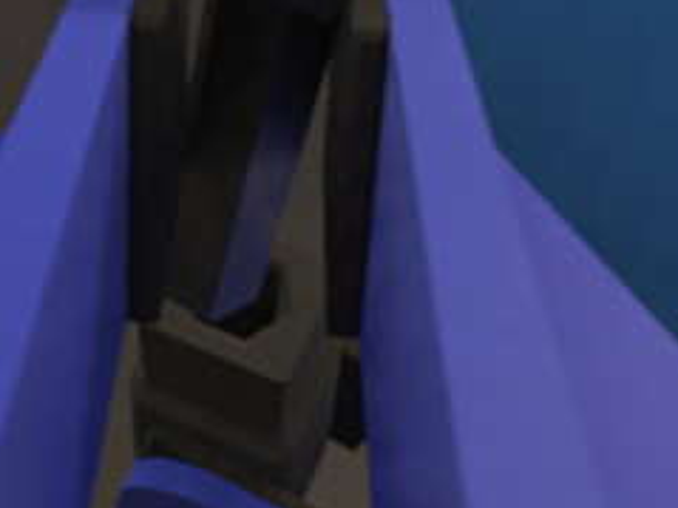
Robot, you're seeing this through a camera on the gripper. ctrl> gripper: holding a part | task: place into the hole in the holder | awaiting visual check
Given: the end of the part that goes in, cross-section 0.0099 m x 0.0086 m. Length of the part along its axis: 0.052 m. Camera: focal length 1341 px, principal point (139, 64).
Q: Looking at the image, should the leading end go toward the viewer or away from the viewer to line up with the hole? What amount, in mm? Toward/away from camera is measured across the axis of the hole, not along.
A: 5 mm away

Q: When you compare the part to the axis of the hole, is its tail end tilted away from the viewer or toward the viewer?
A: Toward

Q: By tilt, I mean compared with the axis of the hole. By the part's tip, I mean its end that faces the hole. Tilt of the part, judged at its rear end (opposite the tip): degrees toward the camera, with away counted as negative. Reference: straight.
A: 3°

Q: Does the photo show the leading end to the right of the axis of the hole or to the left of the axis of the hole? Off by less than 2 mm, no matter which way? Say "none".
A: Left

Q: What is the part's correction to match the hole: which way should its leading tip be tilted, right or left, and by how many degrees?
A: Right, 6 degrees

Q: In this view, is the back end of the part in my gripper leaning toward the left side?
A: No

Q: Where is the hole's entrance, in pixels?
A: (239, 292)

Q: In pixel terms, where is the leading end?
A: (207, 276)

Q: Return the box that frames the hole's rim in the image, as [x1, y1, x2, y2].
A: [193, 251, 286, 335]

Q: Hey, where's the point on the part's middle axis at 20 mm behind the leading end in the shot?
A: (236, 155)

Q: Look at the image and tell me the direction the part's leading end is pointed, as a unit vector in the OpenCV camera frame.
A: [-0.07, 0.61, 0.79]

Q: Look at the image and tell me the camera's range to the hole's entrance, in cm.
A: 13.7 cm

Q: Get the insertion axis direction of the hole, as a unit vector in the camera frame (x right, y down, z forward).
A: [0.03, 0.65, 0.75]

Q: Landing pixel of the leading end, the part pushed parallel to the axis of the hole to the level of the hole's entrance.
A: (206, 339)
